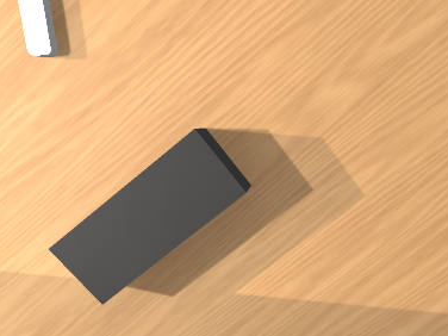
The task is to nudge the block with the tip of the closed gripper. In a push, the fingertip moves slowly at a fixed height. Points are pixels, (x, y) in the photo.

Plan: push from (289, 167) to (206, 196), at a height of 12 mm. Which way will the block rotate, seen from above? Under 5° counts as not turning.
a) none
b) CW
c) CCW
a
